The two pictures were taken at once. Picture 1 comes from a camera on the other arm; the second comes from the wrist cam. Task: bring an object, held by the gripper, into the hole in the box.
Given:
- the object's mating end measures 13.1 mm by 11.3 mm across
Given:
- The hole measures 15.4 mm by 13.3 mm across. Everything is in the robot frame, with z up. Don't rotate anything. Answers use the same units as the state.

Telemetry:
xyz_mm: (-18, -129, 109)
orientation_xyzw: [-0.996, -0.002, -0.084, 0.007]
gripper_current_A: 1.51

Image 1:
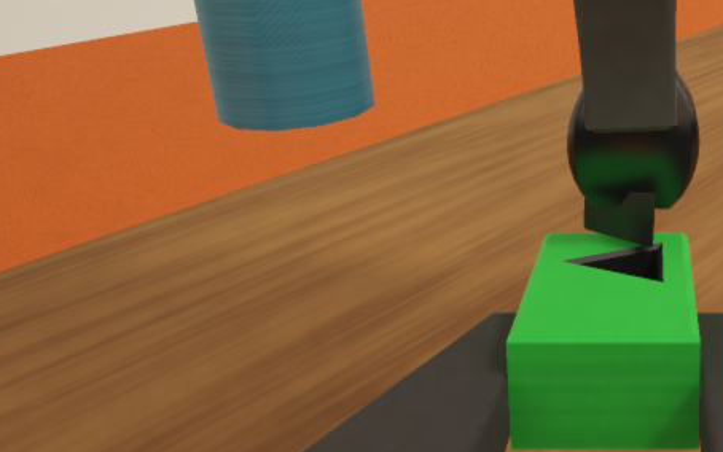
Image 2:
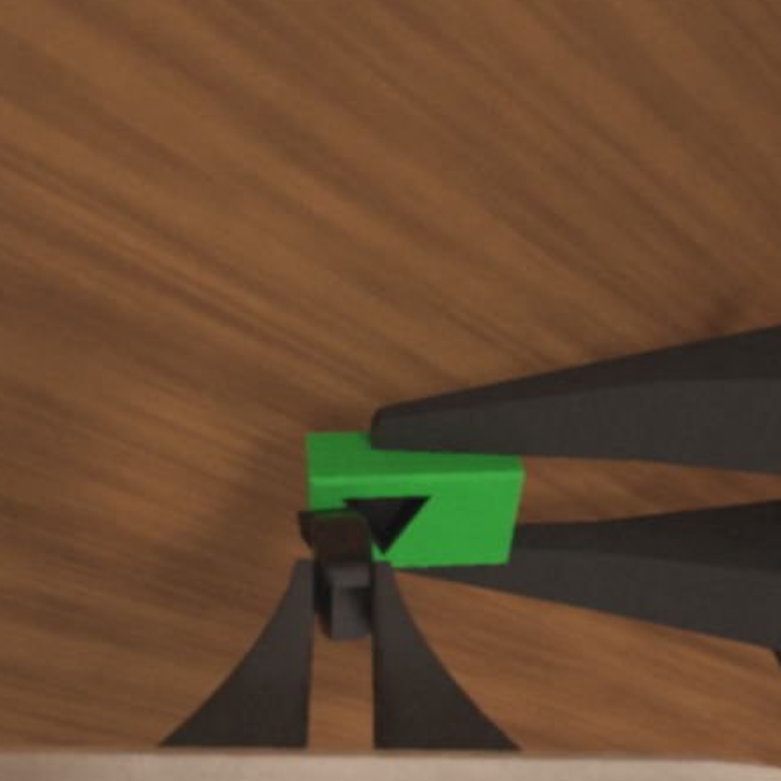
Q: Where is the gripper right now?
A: (-18, -129, 109)
